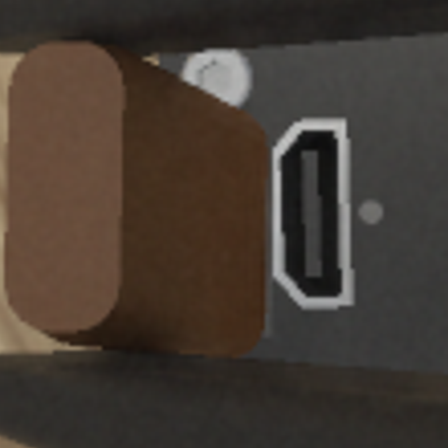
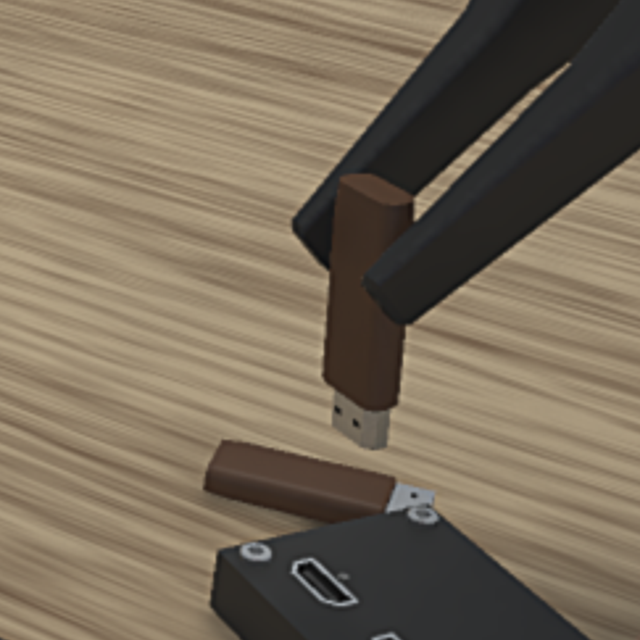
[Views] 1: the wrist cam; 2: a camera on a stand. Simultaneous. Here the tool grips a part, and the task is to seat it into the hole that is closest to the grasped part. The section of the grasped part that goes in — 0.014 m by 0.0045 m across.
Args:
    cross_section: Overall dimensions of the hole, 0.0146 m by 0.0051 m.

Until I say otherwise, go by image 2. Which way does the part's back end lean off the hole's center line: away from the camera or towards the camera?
Away

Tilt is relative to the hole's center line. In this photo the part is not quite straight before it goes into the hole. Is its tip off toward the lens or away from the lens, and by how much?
Toward the lens, 2°

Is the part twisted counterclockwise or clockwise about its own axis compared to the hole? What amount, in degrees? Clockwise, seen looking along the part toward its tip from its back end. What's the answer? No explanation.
2° clockwise

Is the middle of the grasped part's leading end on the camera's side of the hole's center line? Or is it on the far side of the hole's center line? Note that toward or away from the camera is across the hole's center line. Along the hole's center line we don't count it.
Camera's side

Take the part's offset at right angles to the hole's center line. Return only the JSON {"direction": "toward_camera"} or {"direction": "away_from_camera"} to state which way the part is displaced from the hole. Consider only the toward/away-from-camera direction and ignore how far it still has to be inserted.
{"direction": "toward_camera"}

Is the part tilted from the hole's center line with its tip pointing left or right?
Right

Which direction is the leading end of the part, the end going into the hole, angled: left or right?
right

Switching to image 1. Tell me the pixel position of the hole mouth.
(310, 213)

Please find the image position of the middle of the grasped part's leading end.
(243, 242)

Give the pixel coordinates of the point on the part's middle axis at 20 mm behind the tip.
(181, 222)

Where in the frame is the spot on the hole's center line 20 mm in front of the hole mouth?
(274, 213)

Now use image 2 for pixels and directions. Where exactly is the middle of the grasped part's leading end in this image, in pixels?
(355, 435)

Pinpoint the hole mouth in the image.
(320, 583)

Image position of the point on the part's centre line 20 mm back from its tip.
(364, 338)

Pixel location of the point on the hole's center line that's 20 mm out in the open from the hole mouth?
(336, 497)

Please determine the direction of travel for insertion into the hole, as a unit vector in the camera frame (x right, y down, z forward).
[-0.03, 0.85, 0.52]

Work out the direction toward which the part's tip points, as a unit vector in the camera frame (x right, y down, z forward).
[0.04, 0.88, 0.47]

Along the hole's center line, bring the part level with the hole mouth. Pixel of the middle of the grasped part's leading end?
(327, 588)

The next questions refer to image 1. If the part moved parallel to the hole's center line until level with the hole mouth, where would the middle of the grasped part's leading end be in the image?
(312, 238)
